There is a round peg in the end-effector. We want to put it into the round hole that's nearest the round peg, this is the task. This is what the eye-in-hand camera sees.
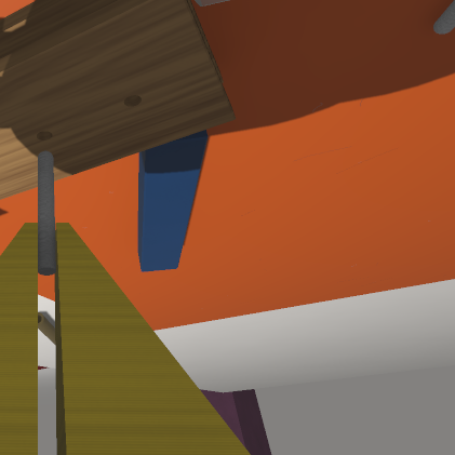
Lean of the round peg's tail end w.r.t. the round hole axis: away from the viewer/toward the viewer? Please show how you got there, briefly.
If it were straight, the round peg would be seen about 56° from end-on
It's seen about 50° from end-on
Its tail end leans 56 - 50 = 6° toward the viewer, so its leading end points away from the viewer
Final answer: toward
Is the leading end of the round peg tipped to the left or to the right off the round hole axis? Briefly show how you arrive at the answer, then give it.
Leading end at (45, 152)
30 mm back along its center line: (46, 252)
If it were straight, that would be at (52, 257)
The difference has a component of 5.3 px to the left
At about 4.25 px/mm, that's 5.3 / 4.25 = 1.2 mm
Its tail end leans asin(1.2 / 30) = 2° that way, so its leading end points to the right
Final answer: right
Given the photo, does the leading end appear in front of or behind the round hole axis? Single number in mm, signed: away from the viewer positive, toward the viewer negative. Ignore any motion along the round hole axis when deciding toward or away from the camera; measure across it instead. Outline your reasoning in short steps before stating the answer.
Leading end at (45, 152), round hole at (44, 135)
Gap along the axis ≈ 6.1 mm
Pushed straight in, it lands at (44, 134)
Its miss has a component of 1.2 px toward the viewer
Scale that way ≈ 2.1 px/mm
Offset = 1.2 / 2.1 = 0.6 mm
Final answer: -0.6
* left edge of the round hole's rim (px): (36, 136)
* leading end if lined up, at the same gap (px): (45, 153)
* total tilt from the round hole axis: 6°
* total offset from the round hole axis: 0.6 mm
